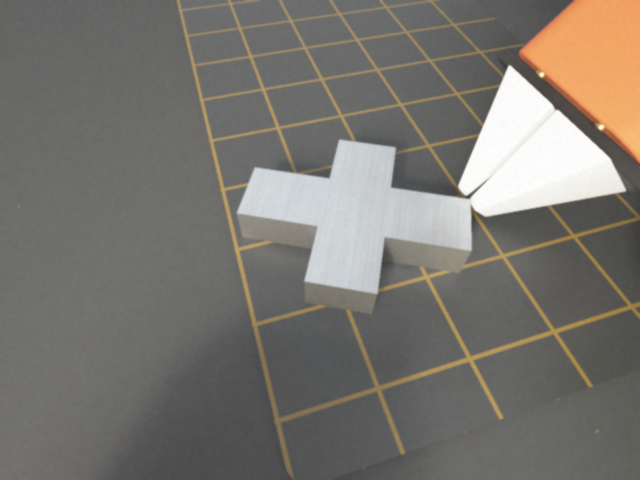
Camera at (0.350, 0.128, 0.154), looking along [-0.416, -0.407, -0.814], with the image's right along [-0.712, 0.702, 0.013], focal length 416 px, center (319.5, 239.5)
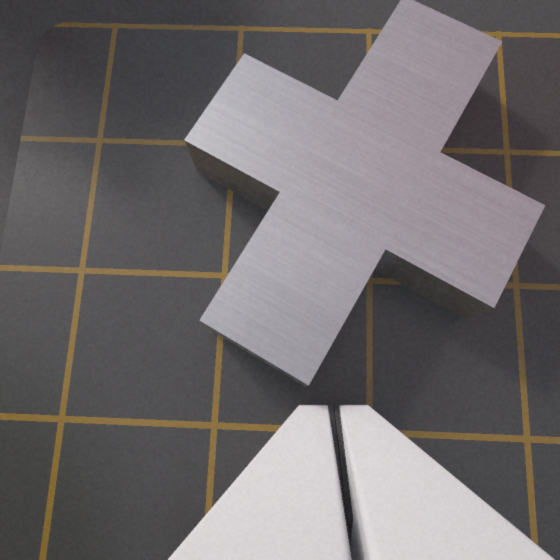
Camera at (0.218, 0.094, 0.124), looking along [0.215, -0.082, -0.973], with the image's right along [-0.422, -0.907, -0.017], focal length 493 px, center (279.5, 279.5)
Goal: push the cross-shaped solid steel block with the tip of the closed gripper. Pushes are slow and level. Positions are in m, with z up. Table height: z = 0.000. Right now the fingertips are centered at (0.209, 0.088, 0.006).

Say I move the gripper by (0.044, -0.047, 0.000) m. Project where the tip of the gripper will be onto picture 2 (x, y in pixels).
(421, 177)

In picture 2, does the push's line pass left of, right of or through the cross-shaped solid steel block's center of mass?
Right of it

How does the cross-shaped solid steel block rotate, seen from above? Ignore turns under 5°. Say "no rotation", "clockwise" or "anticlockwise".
anticlockwise
